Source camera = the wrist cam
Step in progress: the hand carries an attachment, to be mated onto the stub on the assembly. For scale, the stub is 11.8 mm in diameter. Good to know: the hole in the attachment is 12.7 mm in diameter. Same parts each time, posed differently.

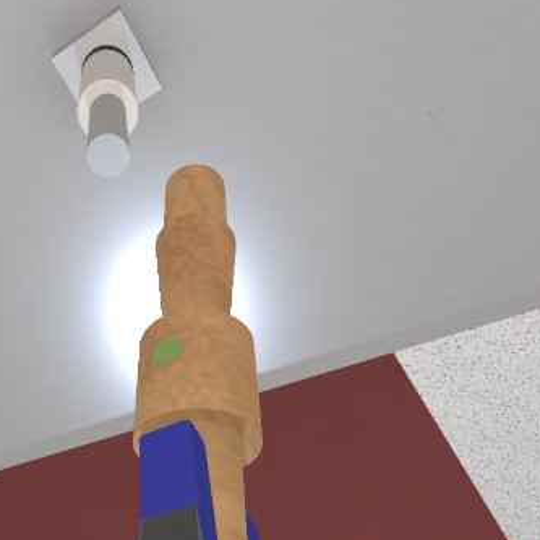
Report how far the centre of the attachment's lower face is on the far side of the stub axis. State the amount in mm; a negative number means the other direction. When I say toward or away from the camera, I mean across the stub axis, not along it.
12.8
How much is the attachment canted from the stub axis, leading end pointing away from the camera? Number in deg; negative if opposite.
-11.9
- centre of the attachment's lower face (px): (194, 190)
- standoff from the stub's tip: 2.4 mm

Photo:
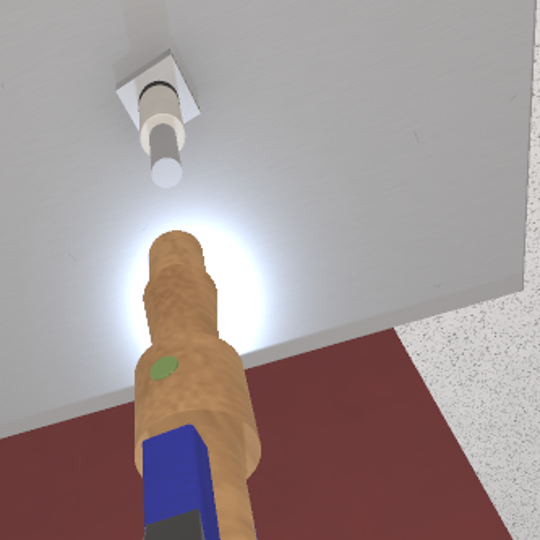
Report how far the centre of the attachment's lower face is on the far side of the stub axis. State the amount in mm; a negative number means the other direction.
0.0
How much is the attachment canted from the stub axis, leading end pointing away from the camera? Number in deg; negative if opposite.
0.4
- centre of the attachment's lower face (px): (175, 255)
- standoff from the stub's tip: 64.8 mm
